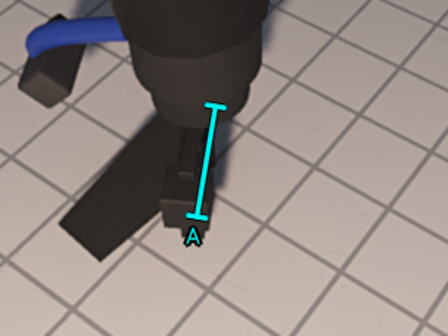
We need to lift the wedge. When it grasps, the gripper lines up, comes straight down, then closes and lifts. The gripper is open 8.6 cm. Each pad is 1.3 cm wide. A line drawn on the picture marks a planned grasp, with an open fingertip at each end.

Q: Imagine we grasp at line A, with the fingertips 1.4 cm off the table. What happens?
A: It slips out as the fingers close.
